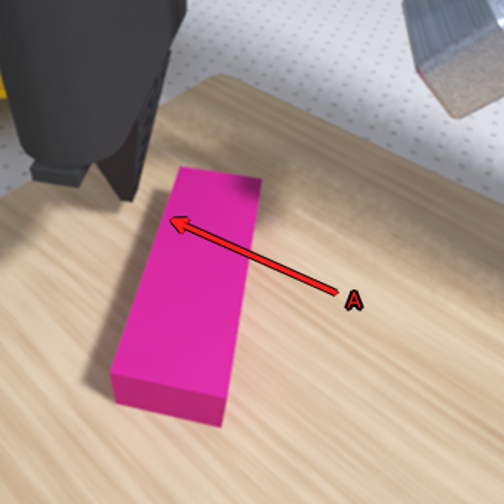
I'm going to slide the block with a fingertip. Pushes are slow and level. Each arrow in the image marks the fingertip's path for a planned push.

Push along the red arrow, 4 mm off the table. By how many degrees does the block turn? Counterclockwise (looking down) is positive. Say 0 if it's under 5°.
40
